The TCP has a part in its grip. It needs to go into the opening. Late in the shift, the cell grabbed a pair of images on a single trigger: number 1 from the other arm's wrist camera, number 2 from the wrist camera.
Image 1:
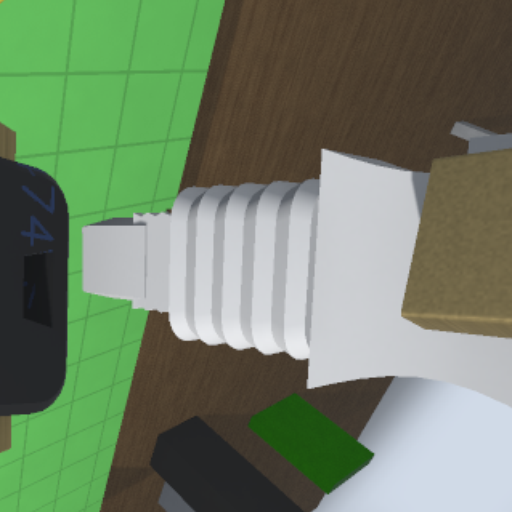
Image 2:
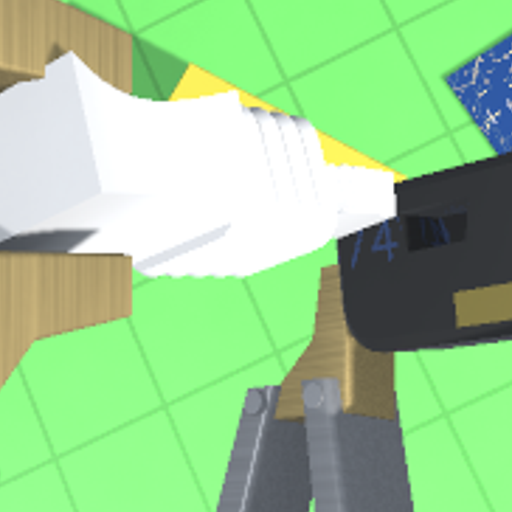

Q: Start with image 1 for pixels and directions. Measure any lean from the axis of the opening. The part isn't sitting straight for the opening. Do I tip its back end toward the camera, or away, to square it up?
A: Away
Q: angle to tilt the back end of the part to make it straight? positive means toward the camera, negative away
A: -4°
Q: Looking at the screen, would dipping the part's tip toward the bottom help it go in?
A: Yes
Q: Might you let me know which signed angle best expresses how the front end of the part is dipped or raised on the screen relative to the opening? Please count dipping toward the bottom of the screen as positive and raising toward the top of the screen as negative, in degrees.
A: -7°
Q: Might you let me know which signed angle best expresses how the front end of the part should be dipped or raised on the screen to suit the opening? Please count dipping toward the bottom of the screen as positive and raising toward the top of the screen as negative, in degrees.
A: +7°
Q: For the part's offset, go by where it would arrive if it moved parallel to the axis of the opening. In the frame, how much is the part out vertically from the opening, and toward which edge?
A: 4.0 mm, toward the top edge
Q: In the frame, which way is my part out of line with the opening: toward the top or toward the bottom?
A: top
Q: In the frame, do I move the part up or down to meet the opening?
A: down
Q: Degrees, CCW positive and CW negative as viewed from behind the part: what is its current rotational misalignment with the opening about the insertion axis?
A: 8°
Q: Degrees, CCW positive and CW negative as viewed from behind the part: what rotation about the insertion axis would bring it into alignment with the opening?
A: -8°
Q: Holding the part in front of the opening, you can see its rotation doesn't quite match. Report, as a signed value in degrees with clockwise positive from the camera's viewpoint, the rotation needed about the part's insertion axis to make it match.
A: +8 degrees
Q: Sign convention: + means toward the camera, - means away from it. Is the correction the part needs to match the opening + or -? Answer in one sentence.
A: The correction is +.
